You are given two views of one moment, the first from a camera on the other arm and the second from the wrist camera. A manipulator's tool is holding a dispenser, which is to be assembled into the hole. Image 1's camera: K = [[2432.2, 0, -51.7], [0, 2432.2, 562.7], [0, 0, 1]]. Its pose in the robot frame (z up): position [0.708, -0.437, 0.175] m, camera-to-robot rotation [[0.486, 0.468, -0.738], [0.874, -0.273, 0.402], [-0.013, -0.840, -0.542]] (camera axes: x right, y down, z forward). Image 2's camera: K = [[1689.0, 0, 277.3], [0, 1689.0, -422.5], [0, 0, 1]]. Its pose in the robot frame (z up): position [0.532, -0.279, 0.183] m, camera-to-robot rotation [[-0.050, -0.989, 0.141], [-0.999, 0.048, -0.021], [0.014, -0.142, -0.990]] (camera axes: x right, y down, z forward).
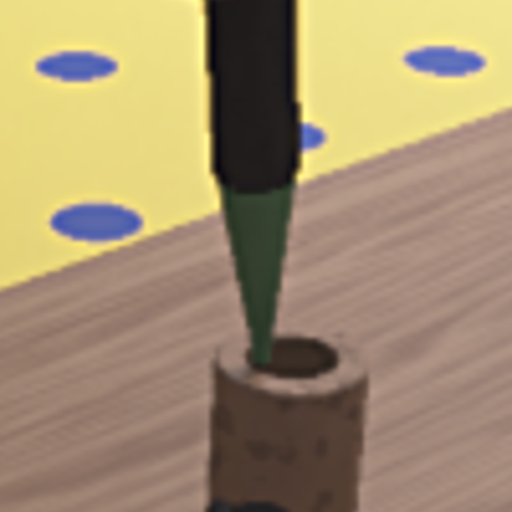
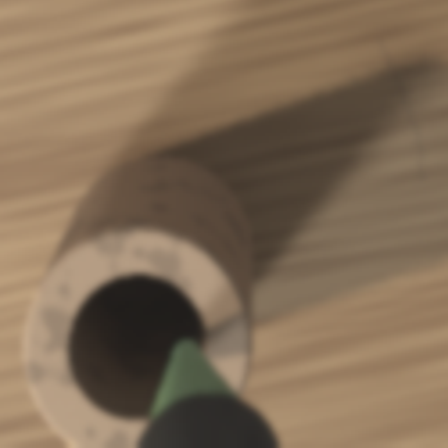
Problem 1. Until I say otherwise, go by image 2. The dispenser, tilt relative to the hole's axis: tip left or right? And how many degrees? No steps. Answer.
Left, 5 deg
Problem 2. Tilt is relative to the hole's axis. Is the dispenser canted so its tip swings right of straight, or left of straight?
Left
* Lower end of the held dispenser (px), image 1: (262, 361)
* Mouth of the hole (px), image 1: (291, 357)
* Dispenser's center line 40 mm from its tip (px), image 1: (252, 67)
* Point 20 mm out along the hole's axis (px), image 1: (302, 212)
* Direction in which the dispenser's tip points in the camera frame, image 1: [0.10, 0.82, 0.57]
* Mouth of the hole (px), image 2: (137, 346)
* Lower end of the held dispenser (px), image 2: (186, 352)
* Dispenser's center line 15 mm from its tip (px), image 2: (197, 413)
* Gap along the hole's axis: 0.2 mm
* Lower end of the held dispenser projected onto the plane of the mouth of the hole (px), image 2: (186, 351)
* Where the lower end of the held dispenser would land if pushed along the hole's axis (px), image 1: (261, 363)
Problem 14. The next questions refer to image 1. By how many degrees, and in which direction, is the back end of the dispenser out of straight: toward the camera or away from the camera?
3°, toward the camera
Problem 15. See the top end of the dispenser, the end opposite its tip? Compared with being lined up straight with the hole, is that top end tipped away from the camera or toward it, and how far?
Toward the camera, 3 degrees.
